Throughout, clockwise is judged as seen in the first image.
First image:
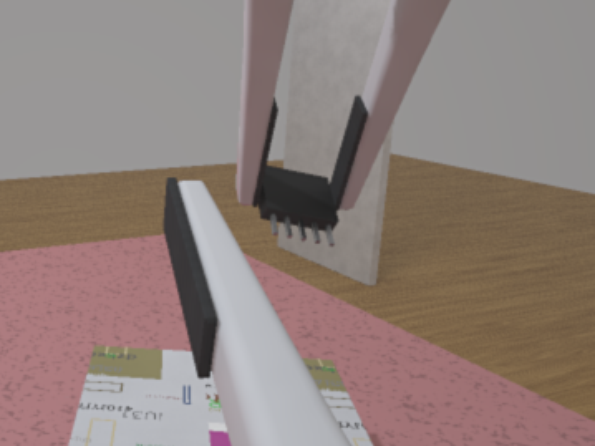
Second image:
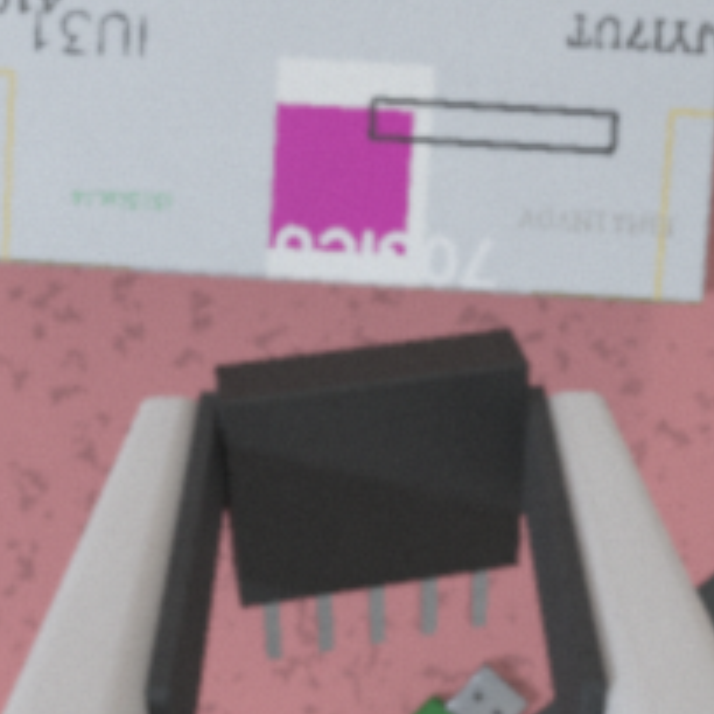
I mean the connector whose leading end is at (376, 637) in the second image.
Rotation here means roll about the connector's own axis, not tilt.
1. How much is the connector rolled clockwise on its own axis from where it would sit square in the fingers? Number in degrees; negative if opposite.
11.6
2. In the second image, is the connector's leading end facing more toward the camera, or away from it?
away
